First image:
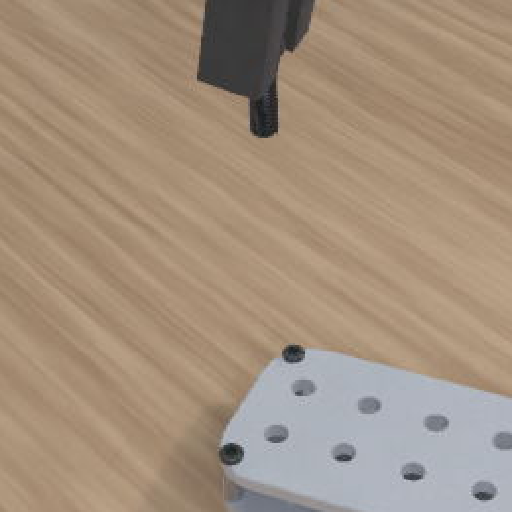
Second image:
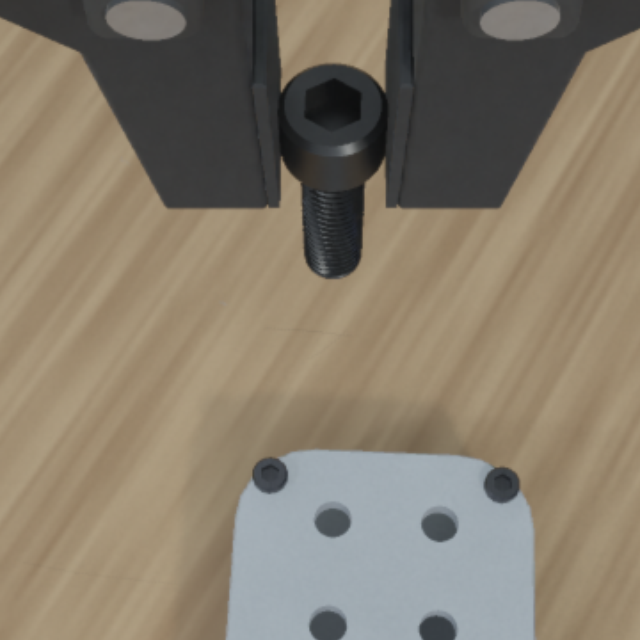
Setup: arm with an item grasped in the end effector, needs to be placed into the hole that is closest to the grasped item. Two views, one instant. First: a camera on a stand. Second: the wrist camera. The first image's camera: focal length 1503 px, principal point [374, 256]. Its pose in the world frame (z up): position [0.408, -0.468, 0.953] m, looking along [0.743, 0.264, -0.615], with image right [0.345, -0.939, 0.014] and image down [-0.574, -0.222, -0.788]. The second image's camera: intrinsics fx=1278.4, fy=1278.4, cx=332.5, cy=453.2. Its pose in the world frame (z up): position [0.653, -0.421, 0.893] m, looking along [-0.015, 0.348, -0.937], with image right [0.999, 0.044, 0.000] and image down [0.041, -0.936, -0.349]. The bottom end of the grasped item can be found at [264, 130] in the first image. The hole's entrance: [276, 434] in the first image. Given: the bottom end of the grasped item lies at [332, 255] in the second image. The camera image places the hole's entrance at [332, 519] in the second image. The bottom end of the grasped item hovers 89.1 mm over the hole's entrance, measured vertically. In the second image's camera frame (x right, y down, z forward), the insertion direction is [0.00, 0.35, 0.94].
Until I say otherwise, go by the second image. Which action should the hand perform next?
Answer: It's lined up and straight, so guide it straight in.
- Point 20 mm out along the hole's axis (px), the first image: [273, 374]
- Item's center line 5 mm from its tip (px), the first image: [263, 110]
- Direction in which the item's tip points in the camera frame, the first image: [-0.02, 0.79, 0.62]
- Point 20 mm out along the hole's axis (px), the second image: [332, 480]
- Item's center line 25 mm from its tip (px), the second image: [332, 107]
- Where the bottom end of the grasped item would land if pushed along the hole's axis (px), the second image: [332, 518]
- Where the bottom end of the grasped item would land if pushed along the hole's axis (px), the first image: [275, 433]
